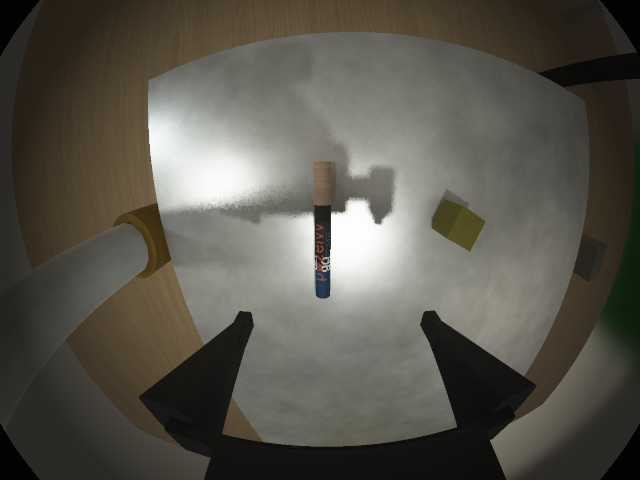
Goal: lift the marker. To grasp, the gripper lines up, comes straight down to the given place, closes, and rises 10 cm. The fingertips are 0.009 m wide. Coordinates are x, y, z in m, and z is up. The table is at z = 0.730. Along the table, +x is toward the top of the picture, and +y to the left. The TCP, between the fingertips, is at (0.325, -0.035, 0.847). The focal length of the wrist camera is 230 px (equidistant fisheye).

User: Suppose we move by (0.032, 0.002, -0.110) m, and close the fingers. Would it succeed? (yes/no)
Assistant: yes

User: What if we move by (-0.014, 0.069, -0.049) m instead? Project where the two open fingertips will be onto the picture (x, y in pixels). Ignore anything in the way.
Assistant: (198, 290) and (314, 297)

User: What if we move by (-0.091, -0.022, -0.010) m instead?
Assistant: (298, 391) and (414, 385)
